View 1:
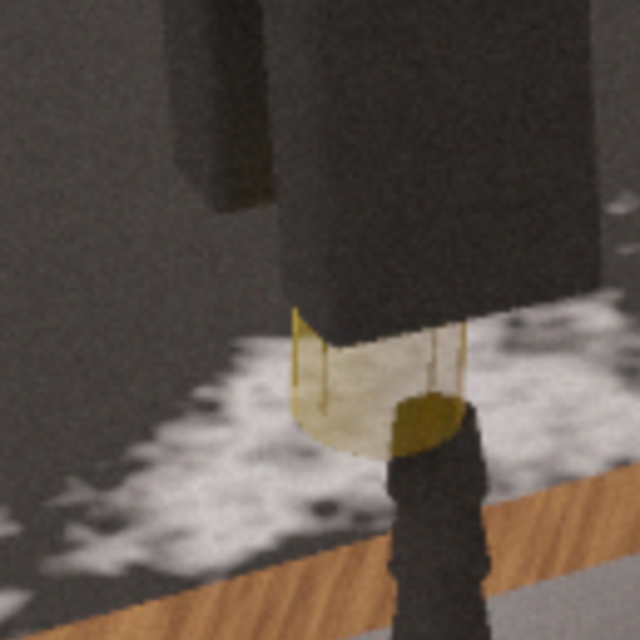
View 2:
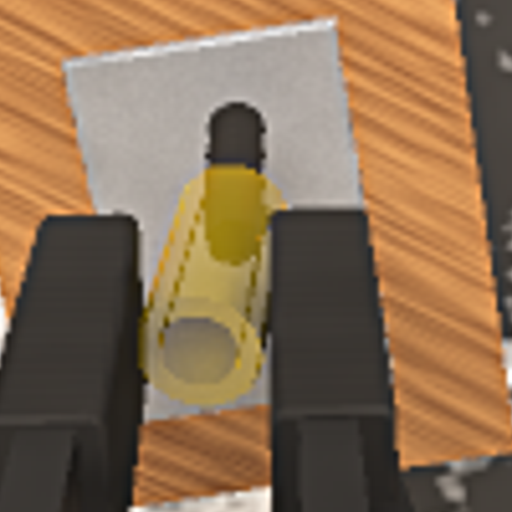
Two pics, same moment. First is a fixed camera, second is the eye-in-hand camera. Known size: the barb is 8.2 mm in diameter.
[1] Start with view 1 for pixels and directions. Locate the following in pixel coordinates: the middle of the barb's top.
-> (435, 411)

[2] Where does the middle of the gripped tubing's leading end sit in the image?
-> (376, 410)

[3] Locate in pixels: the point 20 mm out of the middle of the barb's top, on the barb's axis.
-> (429, 178)

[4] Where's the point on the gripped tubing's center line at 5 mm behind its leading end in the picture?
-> (378, 356)

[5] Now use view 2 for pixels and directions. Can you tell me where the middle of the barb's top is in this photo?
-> (232, 242)

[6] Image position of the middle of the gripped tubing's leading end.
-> (233, 212)

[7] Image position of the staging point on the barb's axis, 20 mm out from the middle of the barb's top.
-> (229, 350)

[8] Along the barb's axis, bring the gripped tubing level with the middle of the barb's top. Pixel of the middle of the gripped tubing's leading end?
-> (233, 208)

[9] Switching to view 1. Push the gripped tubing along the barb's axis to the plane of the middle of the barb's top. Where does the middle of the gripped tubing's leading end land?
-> (376, 421)

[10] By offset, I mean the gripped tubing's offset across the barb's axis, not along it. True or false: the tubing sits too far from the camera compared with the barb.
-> False

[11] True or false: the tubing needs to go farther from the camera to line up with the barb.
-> True

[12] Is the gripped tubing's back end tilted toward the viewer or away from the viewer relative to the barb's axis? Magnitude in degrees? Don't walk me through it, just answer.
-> Toward, 7°

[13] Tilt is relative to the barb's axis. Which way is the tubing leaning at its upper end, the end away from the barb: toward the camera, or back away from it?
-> Toward the camera

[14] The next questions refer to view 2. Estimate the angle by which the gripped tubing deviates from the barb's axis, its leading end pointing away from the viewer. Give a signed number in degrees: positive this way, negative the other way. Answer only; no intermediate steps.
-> -1

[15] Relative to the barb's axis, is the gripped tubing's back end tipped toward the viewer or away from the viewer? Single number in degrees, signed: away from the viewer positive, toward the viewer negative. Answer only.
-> 1
